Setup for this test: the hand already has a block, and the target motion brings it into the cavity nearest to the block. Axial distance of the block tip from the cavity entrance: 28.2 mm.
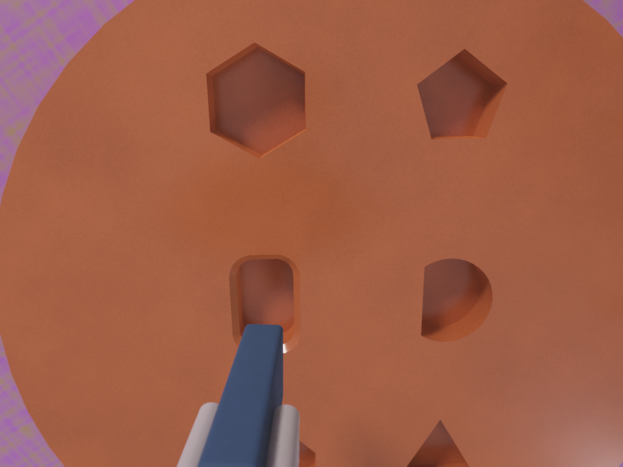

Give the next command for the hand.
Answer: Tilt the block's tail end 3° right, pivoting on its tip. Then push it straight in.

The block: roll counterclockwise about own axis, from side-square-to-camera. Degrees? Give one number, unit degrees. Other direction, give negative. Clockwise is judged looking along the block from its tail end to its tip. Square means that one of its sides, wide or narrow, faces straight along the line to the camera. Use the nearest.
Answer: 12
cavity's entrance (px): (265, 305)
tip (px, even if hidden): (264, 361)
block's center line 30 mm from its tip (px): (246, 444)
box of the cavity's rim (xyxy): [234, 260, 294, 349]
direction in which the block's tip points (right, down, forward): [0.02, -0.27, 0.96]
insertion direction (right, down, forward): [-0.03, -0.26, 0.97]
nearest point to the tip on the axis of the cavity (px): (258, 351)
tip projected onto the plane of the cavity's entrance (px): (270, 313)
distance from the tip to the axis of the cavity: 3 mm
